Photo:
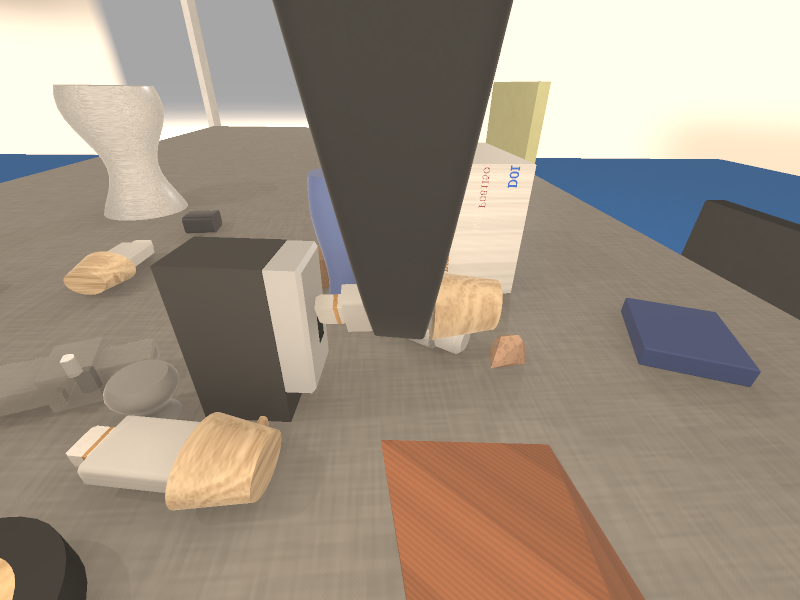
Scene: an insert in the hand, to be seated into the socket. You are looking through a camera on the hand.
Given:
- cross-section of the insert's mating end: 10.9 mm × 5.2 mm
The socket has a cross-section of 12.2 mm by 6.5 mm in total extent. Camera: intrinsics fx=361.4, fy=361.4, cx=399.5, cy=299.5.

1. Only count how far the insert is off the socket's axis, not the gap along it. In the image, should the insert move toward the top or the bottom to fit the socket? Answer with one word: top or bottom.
bottom
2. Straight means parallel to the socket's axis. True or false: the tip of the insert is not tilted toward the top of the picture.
True
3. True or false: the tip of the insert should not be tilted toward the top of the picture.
False
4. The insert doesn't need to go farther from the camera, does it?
Yes, it does.
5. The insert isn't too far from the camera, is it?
No, it isn't.
